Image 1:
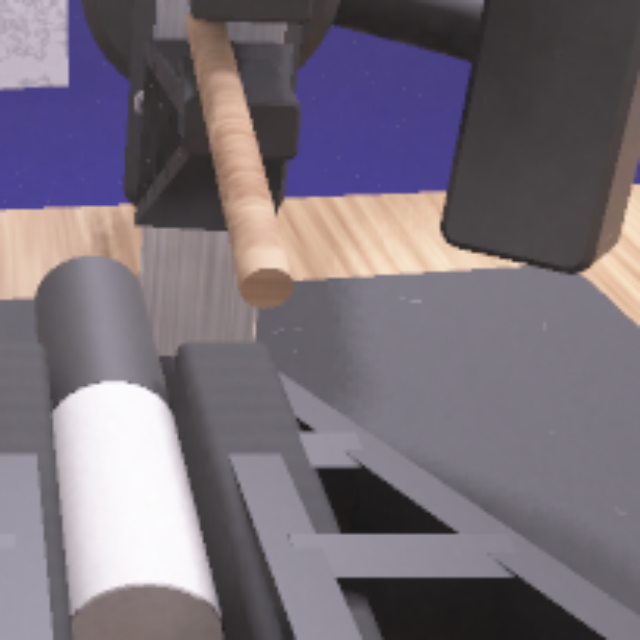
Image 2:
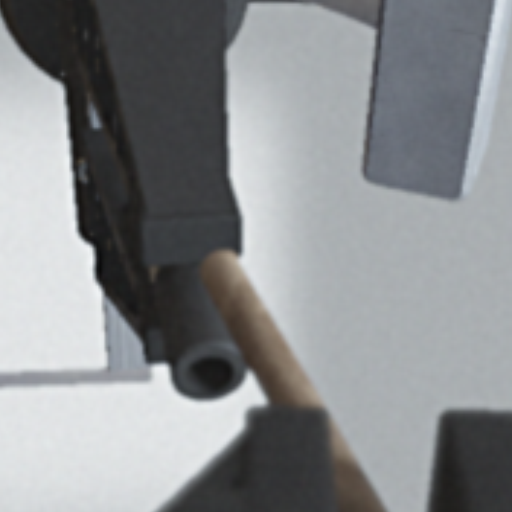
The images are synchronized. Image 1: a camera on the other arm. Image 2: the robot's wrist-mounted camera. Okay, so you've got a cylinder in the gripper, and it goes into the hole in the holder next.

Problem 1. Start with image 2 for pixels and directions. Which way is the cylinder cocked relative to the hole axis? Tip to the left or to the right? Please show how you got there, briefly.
Tip at [219, 269]
30 mm back along its center line: [322, 452]
If it were straight, that would be at [272, 473]
The difference has a component of 53.3 px to the right
At about 11.64 px/mm, that's 53.3 / 11.64 = 4.6 mm
Its rear end leans asin(4.6 / 30) = 9° that way, so its tip points to the left
=> left
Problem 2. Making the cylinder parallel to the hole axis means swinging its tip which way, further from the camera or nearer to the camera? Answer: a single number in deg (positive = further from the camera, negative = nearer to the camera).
-1
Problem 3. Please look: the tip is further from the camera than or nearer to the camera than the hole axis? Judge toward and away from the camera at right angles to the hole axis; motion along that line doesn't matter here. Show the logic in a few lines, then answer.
Image 2: tip at [219, 269], hole at [209, 375]
Image 1: tip at [266, 288], hole at [88, 300]
Let g be the gap along the axis, d the offset away from image 2's camera, and s the offset to the right in image 2
s ≈ 3.8 mm
In image 2 it looks -10.8 mm out along the axis: 0.67 g + 0.74 d - 0.02 s = -10.8
In image 1 it looks 15.3 mm across the axis (right is positive): -0.93 d + 0.36 s = 15.3
Solving: g = 0.5 mm, d = -15.0 mm
=> nearer
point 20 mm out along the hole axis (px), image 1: [71, 195]
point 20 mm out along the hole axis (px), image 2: [238, 504]
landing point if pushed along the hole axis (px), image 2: [219, 266]
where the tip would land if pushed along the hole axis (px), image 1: [268, 291]
